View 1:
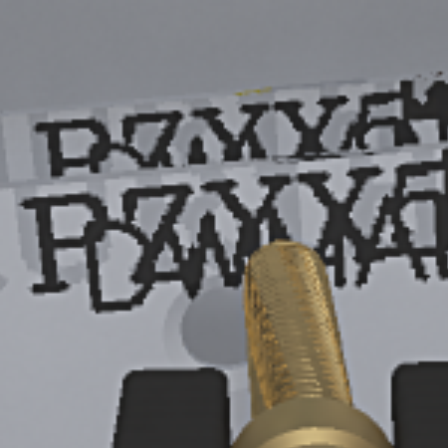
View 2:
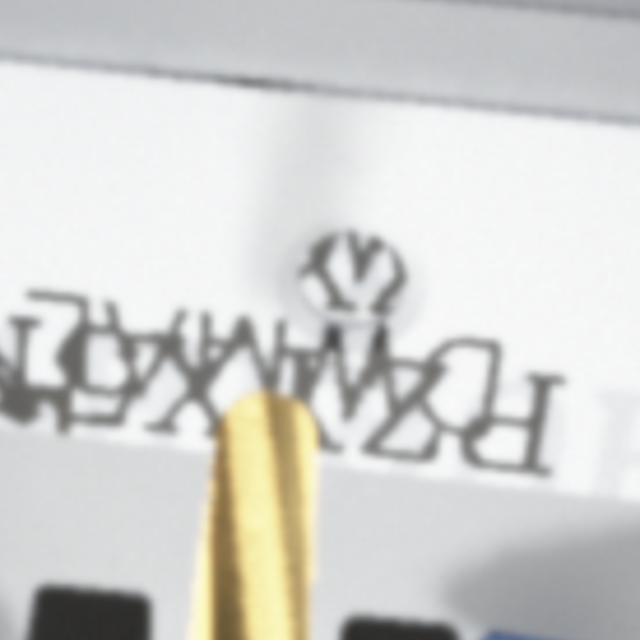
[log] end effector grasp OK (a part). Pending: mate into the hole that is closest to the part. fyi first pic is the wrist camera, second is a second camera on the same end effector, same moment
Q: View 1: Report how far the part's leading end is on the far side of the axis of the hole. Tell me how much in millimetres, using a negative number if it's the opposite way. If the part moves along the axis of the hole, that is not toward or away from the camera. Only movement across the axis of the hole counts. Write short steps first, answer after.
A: View 1: tip at (285, 278), hole at (226, 333)
View 2: tip at (265, 432), hole at (352, 285)
Let g be the gap along the axis, d the offset away from view 1's camera, and s the offset to the right in view 1
s ≈ 6.5 mm
In view 1 it looks -4.1 mm out along the axis: 0.37 g + 0.93 d - 0.04 s = -4.1
In view 2 it looks 12.1 mm out along the axis: 0.42 g - 0.9 d + 0.07 s = 12.1
Solving: g = 10.2 mm, d = -8.2 mm
So: -8.2

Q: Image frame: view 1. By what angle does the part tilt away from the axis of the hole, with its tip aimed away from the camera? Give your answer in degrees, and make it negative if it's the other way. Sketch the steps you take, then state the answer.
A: If it were straight, the part would be seen about 21° from end-on
It's seen about 21° from end-on
Its rear end leans 21 - 21 = 0°
So: 0
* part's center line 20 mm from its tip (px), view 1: (296, 366)
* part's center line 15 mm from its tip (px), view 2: (258, 531)
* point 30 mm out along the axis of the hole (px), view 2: (336, 470)
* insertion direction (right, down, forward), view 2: [0.10, -0.45, 0.89]
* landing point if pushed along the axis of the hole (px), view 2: (274, 374)
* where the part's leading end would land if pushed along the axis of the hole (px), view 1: (276, 243)
